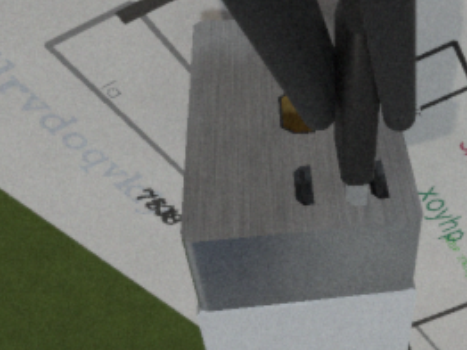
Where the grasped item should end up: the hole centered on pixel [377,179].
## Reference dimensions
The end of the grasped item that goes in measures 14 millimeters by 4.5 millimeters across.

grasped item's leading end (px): (352, 182)
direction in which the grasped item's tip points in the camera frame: [-0.09, 0.63, 0.77]
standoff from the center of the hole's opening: 18.7 mm
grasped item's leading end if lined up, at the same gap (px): (380, 128)
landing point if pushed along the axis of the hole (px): (351, 232)
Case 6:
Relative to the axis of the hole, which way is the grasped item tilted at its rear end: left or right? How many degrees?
right, 1°
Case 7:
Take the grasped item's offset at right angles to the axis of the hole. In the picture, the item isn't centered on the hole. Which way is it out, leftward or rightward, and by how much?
Leftward, 6.1 mm
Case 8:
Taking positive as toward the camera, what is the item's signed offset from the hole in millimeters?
+18.8 mm
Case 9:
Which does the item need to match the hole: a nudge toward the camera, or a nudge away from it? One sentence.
It needs a nudge away from the camera.
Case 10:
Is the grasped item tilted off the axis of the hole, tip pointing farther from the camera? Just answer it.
yes
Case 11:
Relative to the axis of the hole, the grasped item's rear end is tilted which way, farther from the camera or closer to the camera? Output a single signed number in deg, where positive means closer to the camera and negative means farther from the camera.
5
